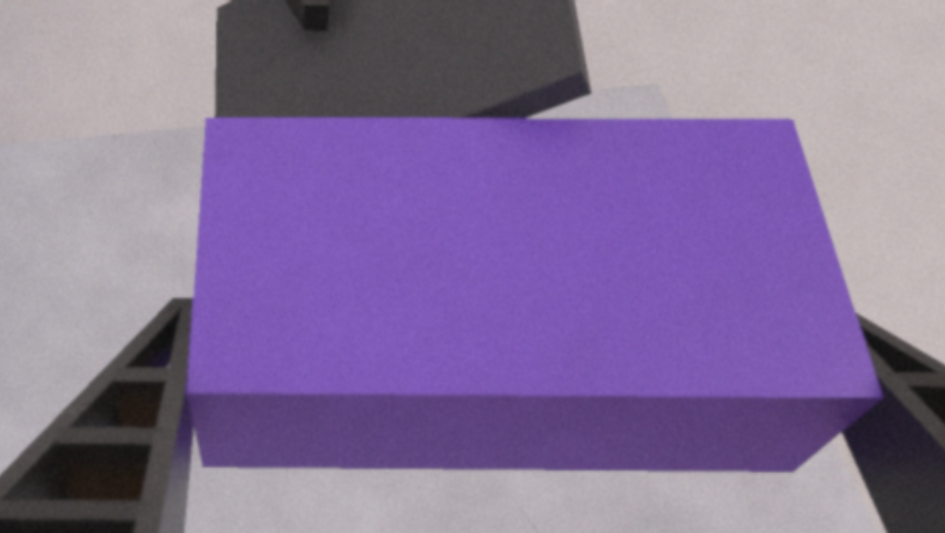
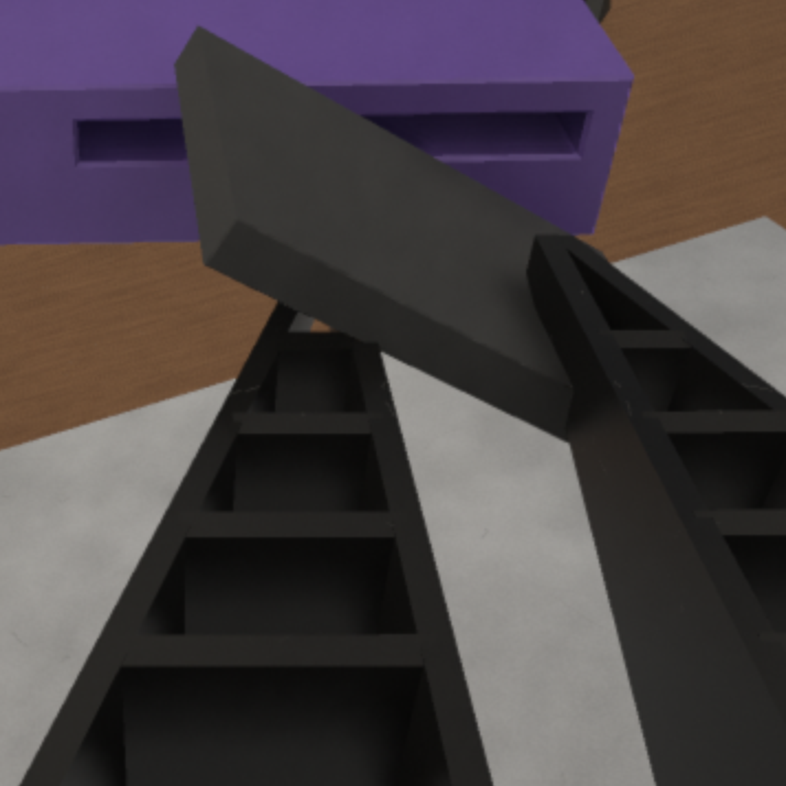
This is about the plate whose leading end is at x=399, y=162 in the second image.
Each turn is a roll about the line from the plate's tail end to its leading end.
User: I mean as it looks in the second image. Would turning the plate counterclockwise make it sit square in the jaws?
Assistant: Yes
